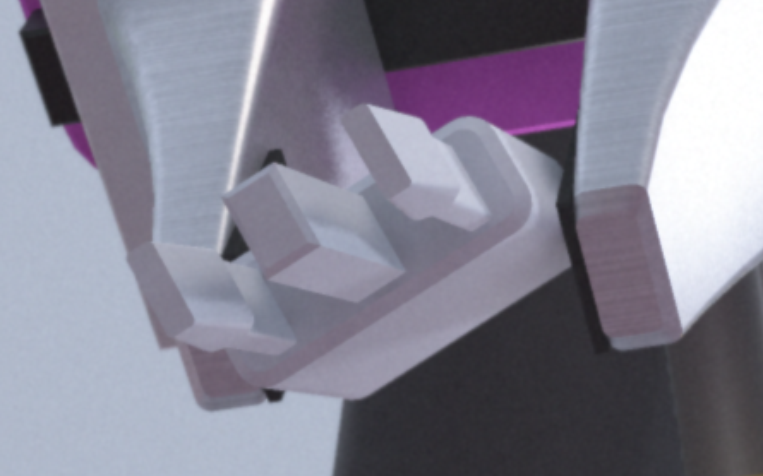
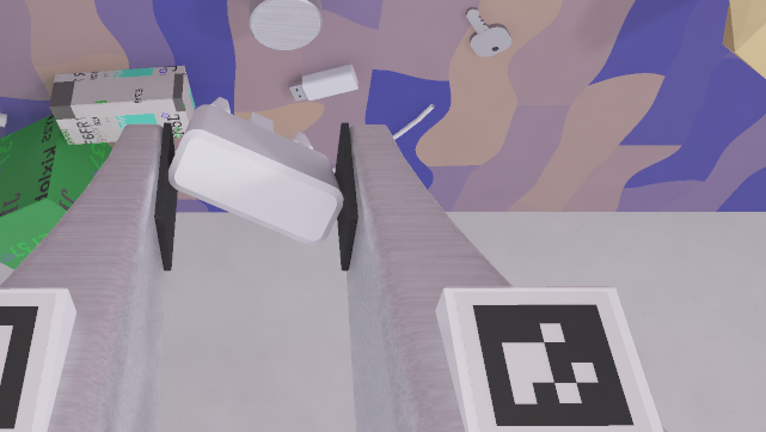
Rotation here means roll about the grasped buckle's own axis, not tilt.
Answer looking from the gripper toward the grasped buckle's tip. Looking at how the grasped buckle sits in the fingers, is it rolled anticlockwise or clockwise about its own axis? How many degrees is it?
Clockwise, 24 degrees

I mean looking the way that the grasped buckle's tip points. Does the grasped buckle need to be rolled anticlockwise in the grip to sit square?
Yes

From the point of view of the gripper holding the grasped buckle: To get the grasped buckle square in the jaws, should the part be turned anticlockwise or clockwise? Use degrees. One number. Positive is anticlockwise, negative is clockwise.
24

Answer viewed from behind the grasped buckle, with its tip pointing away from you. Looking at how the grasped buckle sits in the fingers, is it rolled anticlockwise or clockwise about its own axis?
Clockwise
